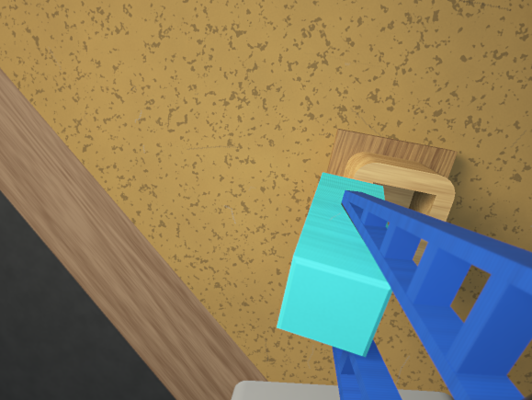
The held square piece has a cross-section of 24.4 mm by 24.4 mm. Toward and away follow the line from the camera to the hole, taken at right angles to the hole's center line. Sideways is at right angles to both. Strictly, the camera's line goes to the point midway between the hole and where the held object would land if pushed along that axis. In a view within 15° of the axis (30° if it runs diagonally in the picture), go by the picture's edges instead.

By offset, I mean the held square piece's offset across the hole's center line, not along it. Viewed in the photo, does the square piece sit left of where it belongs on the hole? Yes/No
Yes
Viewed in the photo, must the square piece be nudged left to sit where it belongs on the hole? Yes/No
No
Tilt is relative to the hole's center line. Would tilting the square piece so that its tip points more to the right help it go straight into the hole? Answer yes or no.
no
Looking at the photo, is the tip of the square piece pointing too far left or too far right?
It's pointing too far right.
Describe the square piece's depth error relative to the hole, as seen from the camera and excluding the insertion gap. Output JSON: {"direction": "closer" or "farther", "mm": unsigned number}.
{"direction": "closer", "mm": 17.8}
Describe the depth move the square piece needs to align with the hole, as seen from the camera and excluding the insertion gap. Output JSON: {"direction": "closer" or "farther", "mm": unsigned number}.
{"direction": "farther", "mm": 17.8}
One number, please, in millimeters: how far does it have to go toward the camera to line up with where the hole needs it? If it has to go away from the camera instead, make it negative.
-17.8 mm
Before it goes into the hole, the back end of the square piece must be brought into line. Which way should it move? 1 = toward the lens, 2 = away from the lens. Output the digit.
1
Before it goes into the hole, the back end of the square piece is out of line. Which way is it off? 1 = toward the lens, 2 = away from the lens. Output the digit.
2
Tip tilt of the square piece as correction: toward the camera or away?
As correction, the tip should be tilted 3° away from the camera.
